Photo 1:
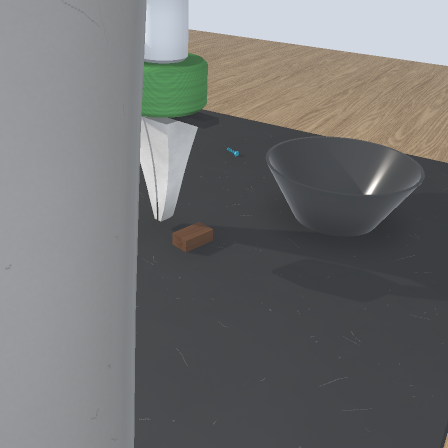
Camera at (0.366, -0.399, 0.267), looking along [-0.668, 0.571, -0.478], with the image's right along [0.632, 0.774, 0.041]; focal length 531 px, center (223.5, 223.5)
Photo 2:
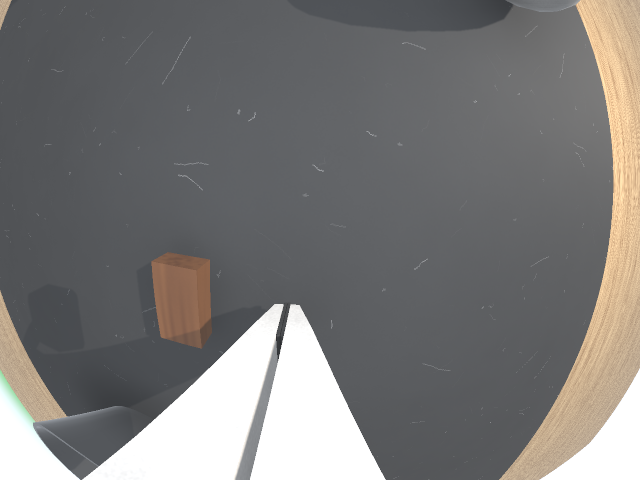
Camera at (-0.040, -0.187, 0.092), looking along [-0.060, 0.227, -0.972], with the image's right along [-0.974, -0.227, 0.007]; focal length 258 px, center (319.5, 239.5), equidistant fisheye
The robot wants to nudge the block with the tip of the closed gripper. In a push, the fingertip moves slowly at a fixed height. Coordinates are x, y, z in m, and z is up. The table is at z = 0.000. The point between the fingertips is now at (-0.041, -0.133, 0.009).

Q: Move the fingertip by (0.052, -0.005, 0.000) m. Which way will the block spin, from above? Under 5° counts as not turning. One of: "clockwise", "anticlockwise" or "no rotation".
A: anticlockwise

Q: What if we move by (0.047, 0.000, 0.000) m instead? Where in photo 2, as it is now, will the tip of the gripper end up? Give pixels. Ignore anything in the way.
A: (174, 292)
